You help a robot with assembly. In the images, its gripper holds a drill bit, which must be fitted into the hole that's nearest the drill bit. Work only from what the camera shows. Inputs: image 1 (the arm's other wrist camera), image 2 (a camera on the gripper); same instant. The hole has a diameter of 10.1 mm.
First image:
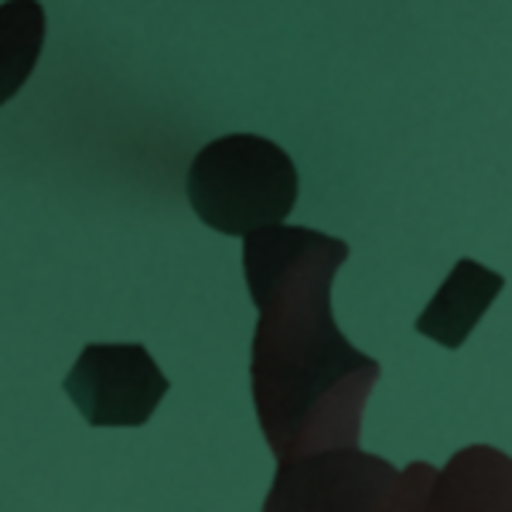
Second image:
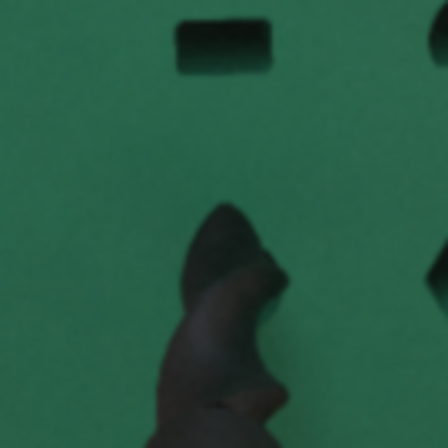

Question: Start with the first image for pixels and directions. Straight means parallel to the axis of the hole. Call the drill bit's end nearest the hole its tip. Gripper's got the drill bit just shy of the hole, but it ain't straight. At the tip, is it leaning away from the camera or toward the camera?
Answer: Away

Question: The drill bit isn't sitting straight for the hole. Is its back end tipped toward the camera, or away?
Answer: Toward

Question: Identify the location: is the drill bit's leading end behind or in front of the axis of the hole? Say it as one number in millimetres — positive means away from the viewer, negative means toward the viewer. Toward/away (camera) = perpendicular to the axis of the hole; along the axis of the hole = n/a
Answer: 3.7

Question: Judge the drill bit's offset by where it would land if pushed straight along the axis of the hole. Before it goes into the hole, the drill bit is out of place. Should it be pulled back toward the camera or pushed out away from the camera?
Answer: Pulled back

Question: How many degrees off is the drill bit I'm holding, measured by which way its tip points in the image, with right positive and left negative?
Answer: -2°

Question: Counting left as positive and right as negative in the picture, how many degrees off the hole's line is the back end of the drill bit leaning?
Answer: -2°

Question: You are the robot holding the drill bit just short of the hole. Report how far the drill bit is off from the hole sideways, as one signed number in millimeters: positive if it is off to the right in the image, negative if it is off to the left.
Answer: +4.5 mm

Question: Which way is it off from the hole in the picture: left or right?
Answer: Right
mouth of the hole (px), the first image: (242, 185)
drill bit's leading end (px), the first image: (295, 247)
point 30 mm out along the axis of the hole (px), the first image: (240, 345)
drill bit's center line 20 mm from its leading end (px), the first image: (310, 344)
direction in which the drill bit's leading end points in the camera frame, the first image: [-0.12, -0.34, 0.93]
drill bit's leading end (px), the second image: (239, 247)
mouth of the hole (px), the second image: (231, 286)
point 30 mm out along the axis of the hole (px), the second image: (241, 420)
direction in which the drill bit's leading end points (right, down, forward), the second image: [0.07, -0.25, 0.97]
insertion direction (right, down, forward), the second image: [0.00, -0.24, 0.97]
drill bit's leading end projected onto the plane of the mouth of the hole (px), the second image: (237, 229)
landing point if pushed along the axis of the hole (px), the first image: (293, 222)
